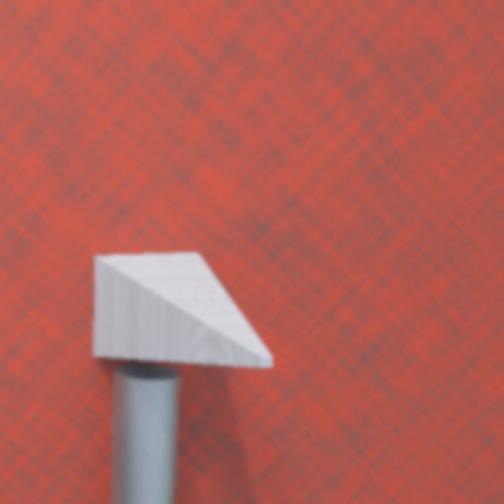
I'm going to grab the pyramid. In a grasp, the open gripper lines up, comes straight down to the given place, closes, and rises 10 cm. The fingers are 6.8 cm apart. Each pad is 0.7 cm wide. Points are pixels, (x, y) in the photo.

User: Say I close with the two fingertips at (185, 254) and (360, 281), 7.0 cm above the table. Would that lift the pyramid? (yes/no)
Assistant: no
